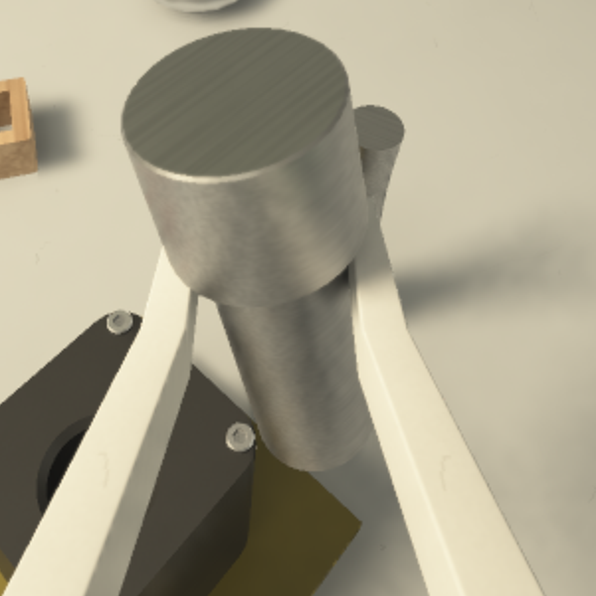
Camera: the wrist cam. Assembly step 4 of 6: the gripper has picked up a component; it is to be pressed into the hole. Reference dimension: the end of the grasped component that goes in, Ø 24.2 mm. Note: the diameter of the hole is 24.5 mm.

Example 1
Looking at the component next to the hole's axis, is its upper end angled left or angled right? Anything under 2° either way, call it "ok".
left

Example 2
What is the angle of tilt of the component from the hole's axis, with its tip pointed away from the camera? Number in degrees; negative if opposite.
-7

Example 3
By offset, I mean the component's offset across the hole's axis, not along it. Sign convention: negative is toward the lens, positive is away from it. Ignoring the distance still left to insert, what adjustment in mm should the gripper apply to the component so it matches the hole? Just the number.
4.0
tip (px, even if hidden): (317, 415)
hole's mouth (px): (99, 475)
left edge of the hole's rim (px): (45, 479)
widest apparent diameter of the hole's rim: 119 px
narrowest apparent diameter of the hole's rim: 102 px
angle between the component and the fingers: 83°
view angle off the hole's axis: 21°
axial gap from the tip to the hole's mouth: 33.6 mm
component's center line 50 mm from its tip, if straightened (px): (342, 281)
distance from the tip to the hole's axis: 47.5 mm
